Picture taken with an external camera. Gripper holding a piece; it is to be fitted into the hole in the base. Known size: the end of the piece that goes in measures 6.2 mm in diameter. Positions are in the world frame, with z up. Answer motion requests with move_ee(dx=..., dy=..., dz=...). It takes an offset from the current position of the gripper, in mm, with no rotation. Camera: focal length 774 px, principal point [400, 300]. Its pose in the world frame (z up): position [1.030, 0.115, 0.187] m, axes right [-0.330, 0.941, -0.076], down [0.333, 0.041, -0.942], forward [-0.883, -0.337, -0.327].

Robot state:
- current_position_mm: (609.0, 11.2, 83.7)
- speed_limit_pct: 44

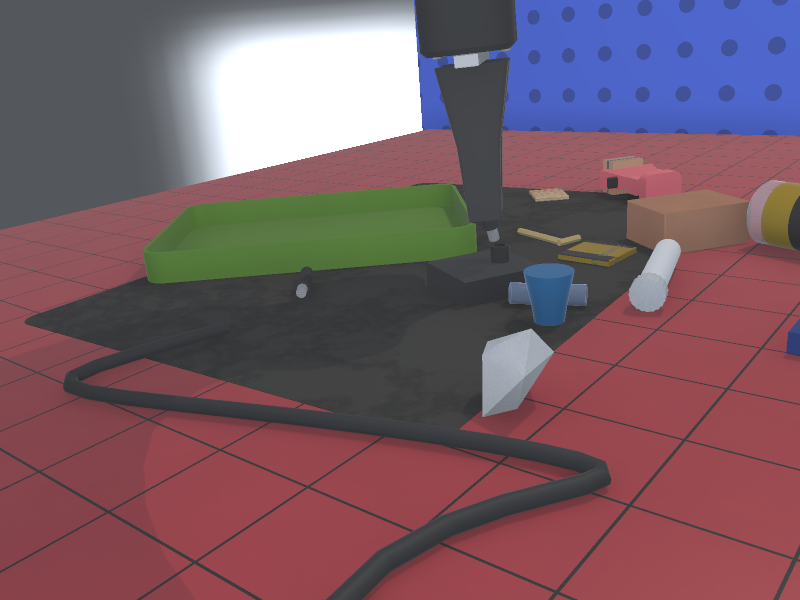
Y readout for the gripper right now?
11.2
